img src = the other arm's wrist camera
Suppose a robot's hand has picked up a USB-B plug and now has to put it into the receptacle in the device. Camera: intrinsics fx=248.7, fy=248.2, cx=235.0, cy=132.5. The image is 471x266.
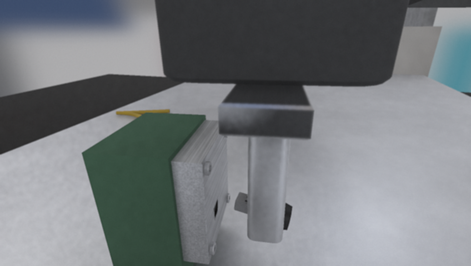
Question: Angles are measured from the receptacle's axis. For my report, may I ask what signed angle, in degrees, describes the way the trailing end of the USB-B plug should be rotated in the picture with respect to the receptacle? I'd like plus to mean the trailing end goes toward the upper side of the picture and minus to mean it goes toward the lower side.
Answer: +12°

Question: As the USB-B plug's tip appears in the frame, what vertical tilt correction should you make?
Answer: Tip tilted down

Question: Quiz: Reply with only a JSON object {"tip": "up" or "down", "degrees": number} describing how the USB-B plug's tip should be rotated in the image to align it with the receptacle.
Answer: {"tip": "down", "degrees": 12}

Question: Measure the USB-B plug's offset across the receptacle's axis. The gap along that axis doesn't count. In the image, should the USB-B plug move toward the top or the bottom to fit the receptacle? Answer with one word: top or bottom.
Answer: bottom

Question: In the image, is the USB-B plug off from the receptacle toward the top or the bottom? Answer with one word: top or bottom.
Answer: top
